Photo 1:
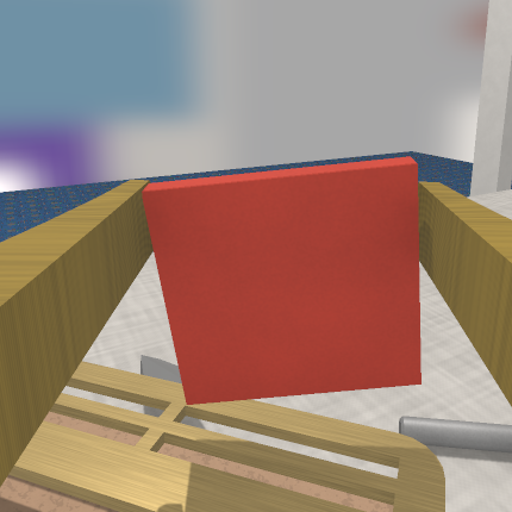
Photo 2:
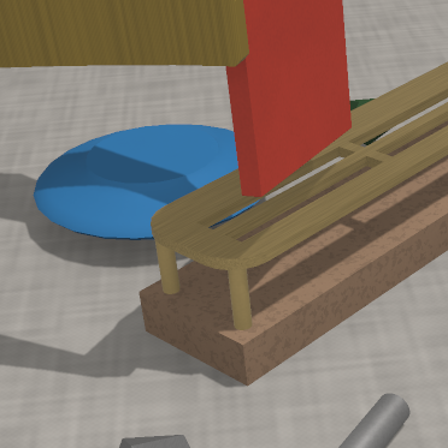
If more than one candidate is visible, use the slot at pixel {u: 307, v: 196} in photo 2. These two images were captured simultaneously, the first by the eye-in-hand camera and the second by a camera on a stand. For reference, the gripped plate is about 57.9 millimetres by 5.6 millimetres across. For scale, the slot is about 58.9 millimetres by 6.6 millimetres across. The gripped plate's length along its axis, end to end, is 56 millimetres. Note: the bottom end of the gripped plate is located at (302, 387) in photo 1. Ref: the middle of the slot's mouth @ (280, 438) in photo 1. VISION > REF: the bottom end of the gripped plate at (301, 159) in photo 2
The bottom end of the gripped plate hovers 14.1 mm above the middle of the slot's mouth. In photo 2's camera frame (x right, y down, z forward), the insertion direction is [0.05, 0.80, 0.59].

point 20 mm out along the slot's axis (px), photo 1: (280, 369)
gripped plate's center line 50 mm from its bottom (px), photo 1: (281, 201)
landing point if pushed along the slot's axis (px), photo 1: (302, 435)
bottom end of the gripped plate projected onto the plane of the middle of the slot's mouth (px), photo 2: (303, 205)
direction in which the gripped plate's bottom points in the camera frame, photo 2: [0.08, 0.88, 0.48]

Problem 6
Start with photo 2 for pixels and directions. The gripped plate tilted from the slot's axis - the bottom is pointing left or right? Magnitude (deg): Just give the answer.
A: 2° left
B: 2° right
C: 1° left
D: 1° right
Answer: B

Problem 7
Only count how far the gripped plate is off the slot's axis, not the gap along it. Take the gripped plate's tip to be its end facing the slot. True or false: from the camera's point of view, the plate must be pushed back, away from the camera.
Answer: True

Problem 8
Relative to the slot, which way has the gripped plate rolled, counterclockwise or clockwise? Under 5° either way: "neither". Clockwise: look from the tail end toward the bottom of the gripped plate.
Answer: counterclockwise
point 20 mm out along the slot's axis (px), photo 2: (303, 130)
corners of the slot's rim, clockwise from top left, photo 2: (224, 234), (366, 155), (383, 161), (241, 242)
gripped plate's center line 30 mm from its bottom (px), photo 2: (290, 46)

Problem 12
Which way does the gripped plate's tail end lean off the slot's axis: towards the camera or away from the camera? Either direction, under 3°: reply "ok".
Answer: away

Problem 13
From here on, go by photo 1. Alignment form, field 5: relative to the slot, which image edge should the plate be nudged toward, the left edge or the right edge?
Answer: Left edge
